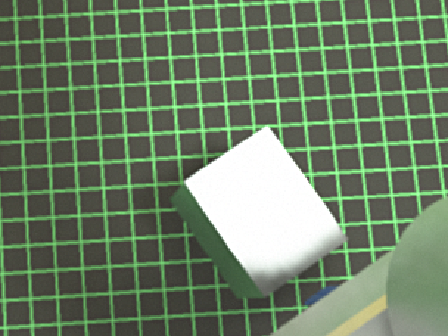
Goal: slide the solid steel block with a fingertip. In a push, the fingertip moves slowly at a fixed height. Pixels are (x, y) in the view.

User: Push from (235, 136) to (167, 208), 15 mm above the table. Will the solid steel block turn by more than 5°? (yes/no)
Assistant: yes
